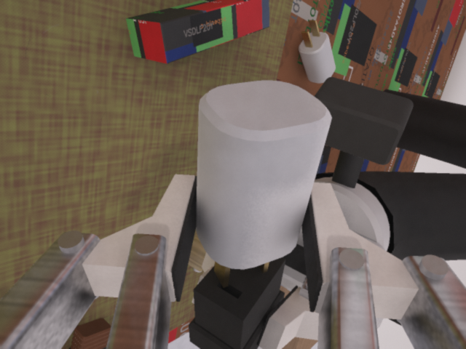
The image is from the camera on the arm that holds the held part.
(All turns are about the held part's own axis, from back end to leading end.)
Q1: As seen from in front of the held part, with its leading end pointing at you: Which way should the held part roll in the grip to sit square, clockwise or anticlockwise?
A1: Anticlockwise
